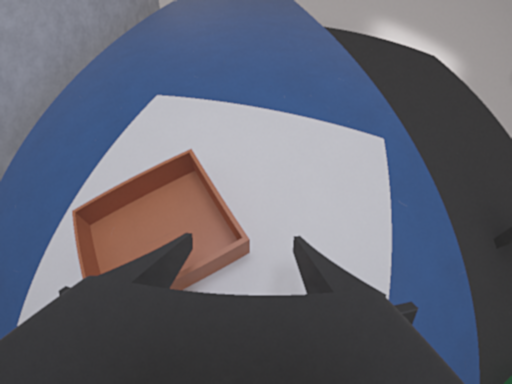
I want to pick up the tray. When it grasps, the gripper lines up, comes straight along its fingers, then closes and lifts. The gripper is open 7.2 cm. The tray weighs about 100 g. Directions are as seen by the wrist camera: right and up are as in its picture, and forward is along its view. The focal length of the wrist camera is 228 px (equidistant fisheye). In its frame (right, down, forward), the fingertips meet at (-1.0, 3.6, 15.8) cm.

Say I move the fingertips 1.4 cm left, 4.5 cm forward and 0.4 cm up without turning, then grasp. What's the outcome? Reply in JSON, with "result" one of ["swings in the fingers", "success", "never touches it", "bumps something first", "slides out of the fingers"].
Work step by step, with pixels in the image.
Open fingertips: (190, 225) and (269, 228)
Their height above the table: 1.1 cm
Way in: clear.
The fingers overlap it by 3.4 cm from their tips.
Width at the pads: 2.4 cm
Once gripped, the pads press on it about 20° from head-on.
Weight: about 100 g
Center of mass: (151, 235)
That's more twist than the pads can resist.
Answer: {"result": "swings in the fingers"}

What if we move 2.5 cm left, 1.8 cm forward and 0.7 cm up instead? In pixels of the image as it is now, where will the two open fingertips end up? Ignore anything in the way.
(169, 226) and (257, 229)

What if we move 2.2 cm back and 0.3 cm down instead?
(183, 252) and (298, 256)

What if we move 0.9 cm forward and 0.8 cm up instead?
(195, 228) and (291, 231)

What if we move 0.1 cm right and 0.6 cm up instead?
(193, 232) and (293, 234)

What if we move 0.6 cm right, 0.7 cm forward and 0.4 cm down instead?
(203, 244) and (299, 246)

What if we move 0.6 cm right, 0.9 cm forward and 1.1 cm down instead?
(203, 252) and (298, 254)

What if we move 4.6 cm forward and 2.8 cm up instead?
(205, 200) and (285, 201)
